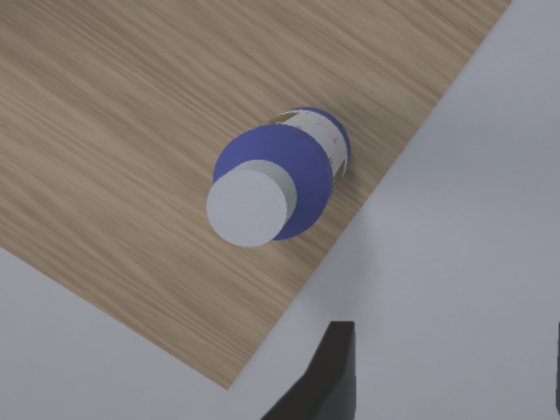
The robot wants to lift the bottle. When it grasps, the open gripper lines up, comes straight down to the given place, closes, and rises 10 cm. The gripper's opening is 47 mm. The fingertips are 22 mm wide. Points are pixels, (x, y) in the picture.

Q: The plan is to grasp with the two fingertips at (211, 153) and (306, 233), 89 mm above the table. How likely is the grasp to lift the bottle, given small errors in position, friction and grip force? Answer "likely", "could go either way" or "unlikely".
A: likely
